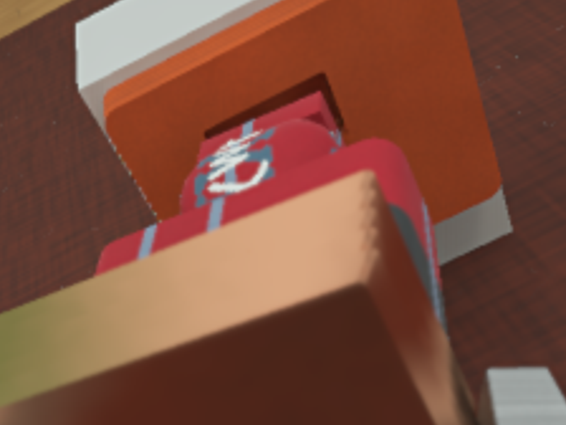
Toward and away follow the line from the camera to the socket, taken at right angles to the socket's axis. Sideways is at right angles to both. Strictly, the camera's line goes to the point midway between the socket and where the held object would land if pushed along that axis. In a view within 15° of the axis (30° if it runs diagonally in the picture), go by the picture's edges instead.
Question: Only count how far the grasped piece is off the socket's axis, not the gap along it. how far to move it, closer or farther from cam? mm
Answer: farther, 2 mm
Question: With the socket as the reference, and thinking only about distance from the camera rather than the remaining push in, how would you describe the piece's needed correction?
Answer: Further from the camera
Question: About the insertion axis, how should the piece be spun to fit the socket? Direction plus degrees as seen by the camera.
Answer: CW 3°
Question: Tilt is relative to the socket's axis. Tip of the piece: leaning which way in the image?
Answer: Right
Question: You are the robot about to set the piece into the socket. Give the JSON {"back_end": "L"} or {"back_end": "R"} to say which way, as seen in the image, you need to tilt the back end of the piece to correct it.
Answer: {"back_end": "R"}
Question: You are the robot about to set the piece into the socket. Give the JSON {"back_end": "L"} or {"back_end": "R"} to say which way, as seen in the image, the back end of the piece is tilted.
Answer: {"back_end": "L"}
